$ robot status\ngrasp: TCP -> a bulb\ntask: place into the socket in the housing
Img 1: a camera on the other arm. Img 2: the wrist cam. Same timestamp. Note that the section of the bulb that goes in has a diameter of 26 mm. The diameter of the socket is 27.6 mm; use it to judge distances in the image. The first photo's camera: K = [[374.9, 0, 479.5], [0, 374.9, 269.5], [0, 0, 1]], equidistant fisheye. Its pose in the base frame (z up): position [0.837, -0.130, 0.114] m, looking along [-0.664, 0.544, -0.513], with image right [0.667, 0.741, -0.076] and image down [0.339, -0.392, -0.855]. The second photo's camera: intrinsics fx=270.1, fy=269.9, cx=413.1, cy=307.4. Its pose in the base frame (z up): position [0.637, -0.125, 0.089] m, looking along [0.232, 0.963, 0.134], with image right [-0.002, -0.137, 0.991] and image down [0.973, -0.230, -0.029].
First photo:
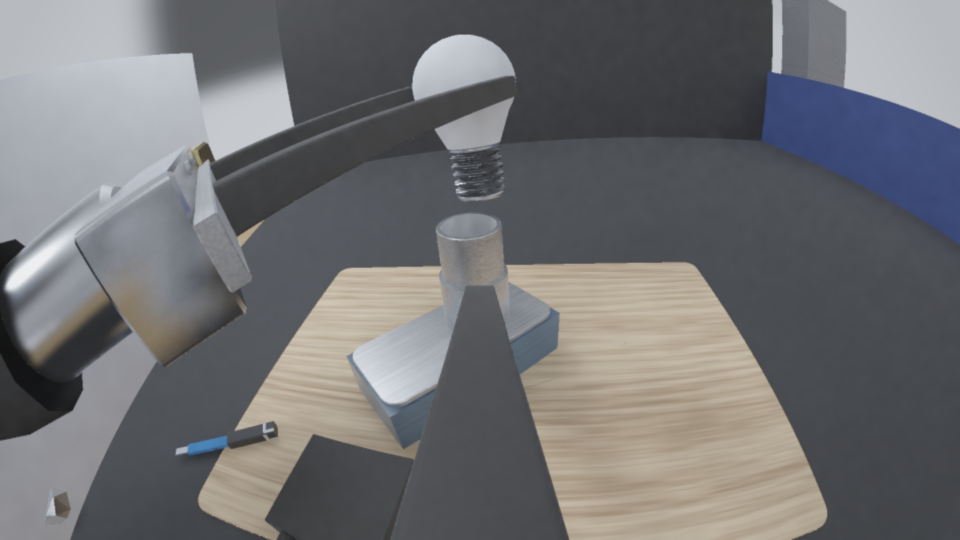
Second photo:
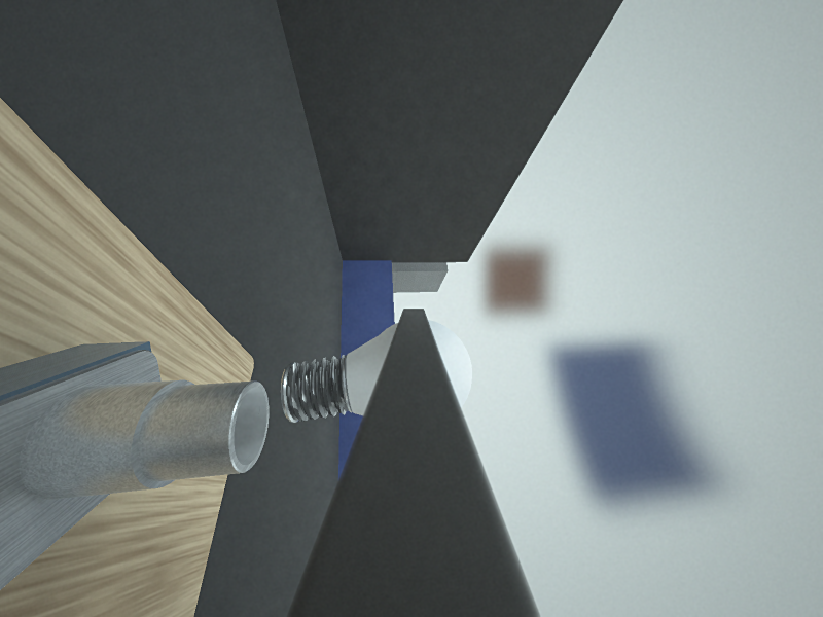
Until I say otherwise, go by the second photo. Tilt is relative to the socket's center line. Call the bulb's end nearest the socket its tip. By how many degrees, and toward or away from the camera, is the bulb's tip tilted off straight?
3 degrees, away from the camera.

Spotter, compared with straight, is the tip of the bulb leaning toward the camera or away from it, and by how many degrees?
Away from the camera, 3°

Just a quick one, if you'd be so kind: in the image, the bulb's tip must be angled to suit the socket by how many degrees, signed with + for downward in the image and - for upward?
-5°

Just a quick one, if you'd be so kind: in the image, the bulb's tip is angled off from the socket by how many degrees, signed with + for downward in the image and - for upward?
+5°

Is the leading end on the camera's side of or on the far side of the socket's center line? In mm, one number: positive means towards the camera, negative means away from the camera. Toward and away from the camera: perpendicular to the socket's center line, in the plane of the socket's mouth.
-9.4

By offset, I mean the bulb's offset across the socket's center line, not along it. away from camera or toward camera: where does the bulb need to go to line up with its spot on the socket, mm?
toward camera, 9.4 mm

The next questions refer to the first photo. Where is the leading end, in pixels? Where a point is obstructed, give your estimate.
(481, 194)

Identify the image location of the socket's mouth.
(468, 224)

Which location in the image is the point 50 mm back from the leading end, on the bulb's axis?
(466, 96)

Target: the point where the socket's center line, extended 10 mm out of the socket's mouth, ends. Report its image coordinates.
(466, 205)

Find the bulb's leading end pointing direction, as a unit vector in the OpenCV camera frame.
[0.15, 0.89, 0.44]

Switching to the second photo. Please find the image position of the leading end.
(291, 392)

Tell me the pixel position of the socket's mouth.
(252, 424)

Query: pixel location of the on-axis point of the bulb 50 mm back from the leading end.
(404, 374)

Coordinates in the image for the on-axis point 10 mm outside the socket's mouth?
(280, 421)

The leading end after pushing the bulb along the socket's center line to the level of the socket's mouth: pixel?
(265, 394)

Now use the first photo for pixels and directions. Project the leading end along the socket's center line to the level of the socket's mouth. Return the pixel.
(483, 213)
